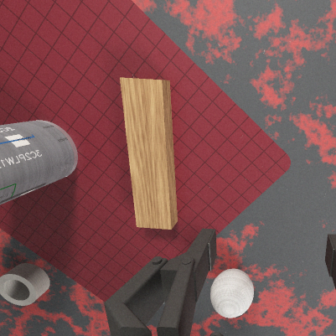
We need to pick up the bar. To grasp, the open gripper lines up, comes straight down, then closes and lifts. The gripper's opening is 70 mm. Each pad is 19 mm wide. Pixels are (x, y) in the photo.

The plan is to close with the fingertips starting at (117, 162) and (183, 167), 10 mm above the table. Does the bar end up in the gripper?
Yes
